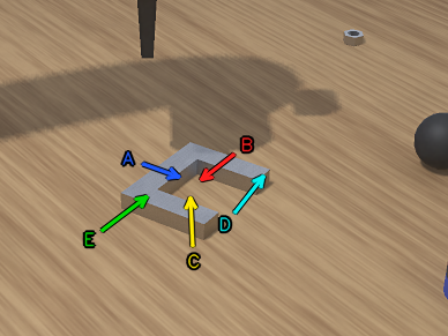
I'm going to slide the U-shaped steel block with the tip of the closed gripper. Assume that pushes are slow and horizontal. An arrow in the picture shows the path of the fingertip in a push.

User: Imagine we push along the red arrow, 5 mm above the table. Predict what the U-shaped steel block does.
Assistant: It slides along with almost no turn.
